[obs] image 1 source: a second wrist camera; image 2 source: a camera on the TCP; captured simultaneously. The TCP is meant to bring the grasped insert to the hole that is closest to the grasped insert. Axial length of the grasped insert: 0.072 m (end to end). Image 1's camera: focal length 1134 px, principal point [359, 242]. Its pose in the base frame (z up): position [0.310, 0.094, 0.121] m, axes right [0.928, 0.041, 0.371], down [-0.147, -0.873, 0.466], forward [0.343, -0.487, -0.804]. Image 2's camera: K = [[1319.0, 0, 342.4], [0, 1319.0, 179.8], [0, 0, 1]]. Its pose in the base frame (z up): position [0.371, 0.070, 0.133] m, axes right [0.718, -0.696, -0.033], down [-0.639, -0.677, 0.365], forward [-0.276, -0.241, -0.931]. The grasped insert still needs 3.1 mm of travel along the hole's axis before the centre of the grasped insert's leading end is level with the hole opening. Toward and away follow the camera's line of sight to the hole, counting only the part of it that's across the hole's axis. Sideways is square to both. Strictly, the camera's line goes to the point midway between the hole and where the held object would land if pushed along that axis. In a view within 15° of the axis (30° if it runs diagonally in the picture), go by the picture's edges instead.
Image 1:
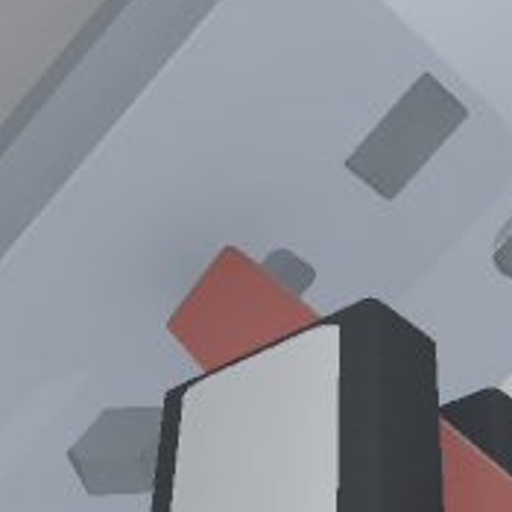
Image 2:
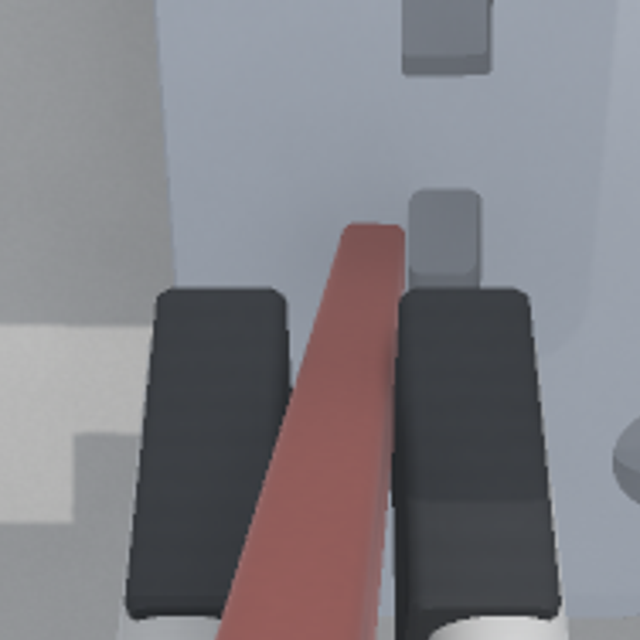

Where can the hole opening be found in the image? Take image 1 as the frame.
[264, 298]
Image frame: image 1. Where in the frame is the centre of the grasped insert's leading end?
[216, 298]
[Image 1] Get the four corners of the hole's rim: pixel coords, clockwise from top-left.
[278, 243], [321, 273], [251, 351], [206, 324]
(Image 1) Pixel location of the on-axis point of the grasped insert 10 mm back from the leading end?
[254, 336]
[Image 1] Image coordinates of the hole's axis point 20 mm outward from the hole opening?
[331, 410]
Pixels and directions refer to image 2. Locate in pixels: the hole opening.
[445, 247]
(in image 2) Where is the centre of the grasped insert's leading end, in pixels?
[372, 281]
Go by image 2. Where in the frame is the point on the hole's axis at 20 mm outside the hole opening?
[455, 355]
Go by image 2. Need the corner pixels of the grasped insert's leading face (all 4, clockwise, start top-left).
[342, 222], [405, 224], [403, 339], [340, 336]
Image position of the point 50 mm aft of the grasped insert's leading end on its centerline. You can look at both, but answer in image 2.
[324, 541]
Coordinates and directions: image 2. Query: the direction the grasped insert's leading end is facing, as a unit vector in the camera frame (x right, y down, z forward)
[0.07, -0.19, 0.98]
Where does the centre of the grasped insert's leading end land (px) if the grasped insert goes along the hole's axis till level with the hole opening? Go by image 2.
[373, 266]
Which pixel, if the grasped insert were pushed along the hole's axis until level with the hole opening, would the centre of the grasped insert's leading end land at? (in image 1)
[207, 282]
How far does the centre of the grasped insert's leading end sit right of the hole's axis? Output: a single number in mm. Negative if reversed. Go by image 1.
-4.3
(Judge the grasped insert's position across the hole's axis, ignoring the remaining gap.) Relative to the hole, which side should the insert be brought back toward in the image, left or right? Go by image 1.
Right
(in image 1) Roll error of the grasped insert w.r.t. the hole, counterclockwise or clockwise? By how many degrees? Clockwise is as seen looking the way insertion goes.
clockwise, 1°
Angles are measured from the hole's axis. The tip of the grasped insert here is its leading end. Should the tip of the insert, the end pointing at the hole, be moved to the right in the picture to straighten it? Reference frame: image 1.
Yes
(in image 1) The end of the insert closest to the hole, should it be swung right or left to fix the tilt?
It should be swung right.
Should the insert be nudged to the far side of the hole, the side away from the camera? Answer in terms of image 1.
Yes
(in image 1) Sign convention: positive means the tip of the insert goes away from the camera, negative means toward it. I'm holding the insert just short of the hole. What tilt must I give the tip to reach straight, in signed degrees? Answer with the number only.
-6
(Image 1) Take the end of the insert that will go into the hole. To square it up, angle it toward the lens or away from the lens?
Toward the lens
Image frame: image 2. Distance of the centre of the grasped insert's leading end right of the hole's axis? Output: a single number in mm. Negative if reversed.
-6.6
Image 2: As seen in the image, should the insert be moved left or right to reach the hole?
Right
